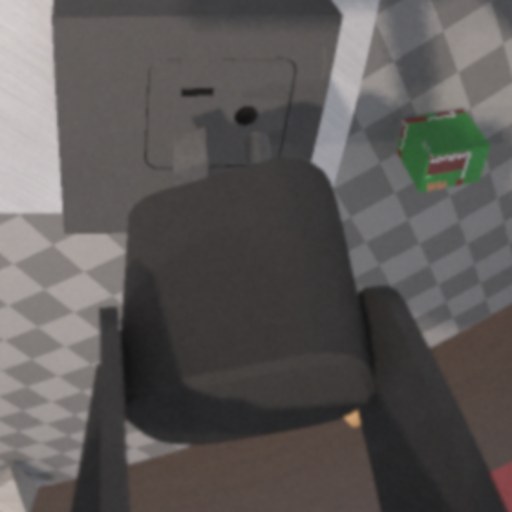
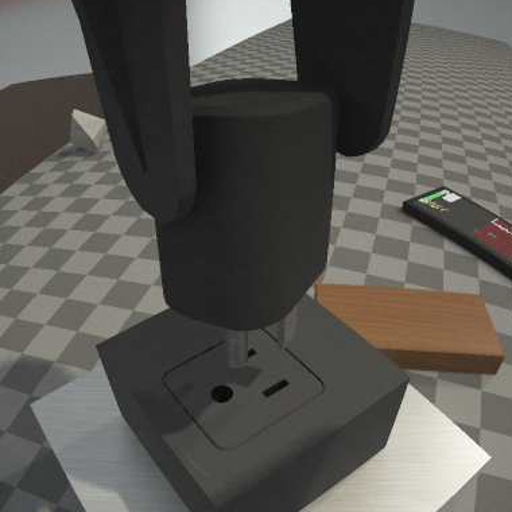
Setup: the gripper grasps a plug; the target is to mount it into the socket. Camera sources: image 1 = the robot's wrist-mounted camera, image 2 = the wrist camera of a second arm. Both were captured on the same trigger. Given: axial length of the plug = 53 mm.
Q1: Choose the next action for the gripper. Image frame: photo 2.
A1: Tilt the plug's back end 2.3° left and 7.1° toward the camera, pivoting on its tip. Turn it 26.1° clockwise, as seen from its back end. Shift the plug 2.0 mm left and 1.3 mm away from the camera. Then push it straight in.
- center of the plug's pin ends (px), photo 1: (227, 148)
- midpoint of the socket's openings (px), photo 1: (219, 116)
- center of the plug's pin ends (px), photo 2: (249, 346)
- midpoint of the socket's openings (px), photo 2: (242, 382)
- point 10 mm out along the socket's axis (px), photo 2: (240, 352)
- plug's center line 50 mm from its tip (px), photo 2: (248, 108)
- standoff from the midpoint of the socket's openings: 13.1 mm
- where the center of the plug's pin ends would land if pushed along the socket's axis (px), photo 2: (250, 386)
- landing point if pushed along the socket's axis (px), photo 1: (216, 108)
